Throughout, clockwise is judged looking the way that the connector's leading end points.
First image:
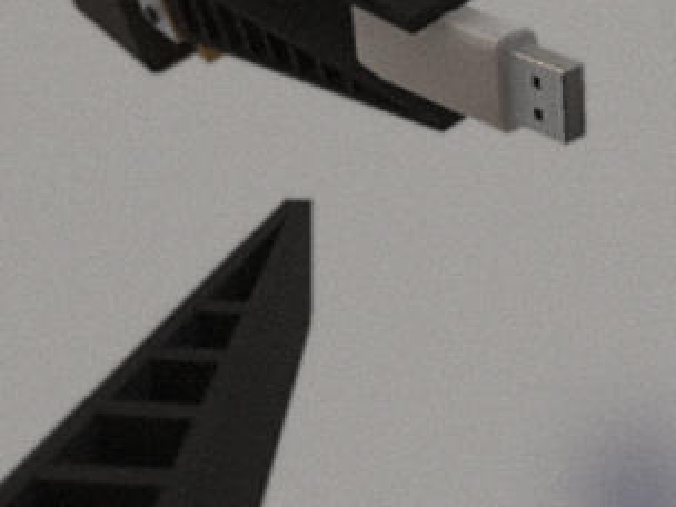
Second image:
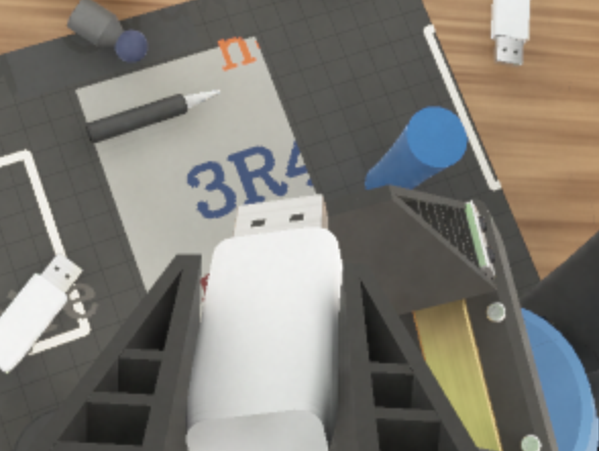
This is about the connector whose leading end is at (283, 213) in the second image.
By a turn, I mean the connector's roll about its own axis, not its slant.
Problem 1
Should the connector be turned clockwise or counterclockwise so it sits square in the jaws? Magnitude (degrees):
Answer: 14° clockwise

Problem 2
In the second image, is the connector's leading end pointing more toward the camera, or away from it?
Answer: away

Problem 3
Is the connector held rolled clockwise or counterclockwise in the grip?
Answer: counterclockwise
